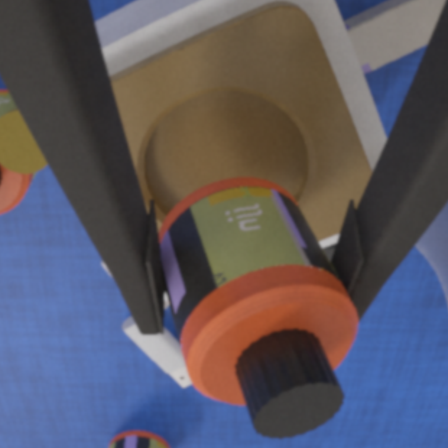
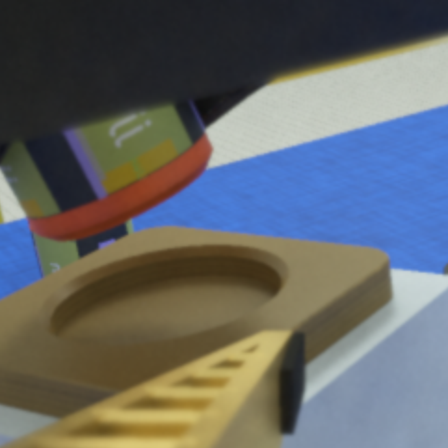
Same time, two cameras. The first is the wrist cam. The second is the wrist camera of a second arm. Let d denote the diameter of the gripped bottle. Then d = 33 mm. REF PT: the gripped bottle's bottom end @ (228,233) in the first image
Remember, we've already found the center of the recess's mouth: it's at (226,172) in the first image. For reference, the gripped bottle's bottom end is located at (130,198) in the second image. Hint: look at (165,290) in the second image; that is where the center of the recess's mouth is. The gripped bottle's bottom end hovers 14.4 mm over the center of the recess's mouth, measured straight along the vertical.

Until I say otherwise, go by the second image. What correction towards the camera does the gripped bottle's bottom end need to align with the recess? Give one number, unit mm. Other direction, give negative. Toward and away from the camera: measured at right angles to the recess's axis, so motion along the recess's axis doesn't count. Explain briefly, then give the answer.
The second image: leading end at (130,198), recess at (165,290)
The first image: leading end at (228,233), recess at (226,172)
Let g be the gap along the axis, d the offset away from the second image's camera, and s the offset to the right in the second image
s ≈ -2.7 mm
In the second image it looks 16.2 mm out along the axis: 0.94 g + 0.35 d = 16.2
In the first image it looks 13.6 mm out along the axis: 0.44 g + 0.83 d - 0.34 s = 13.6
Solving: g = 14.4 mm, d = 7.7 mm
So: 7.7
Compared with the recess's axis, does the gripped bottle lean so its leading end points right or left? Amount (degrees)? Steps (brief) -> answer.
Leading end at (130,198)
10 mm back along its center line: (102,145)
If it were straight, that would be at (118,141)
The difference has a component of 16.2 px left
At about 6.13 px/mm, that's 16.2 / 6.13 = 2.6 mm
Its tail end leans asin(2.6 / 10) = 15° that way, so its leading end points right
So: 15 deg right
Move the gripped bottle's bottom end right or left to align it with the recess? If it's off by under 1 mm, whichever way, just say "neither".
right
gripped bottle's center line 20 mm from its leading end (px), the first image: (254,298)
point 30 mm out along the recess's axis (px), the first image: (230,240)
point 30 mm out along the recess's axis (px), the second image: (129,115)
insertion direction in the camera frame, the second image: [0.12, 0.91, 0.39]
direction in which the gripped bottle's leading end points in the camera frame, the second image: [0.38, 0.85, 0.36]
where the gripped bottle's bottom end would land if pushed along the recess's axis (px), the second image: (146,277)
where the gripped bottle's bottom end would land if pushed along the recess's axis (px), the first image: (226,202)
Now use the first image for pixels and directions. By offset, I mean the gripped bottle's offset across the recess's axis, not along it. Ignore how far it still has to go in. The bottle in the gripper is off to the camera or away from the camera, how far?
Away from the camera, 8.1 mm.
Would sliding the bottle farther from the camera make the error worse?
Yes
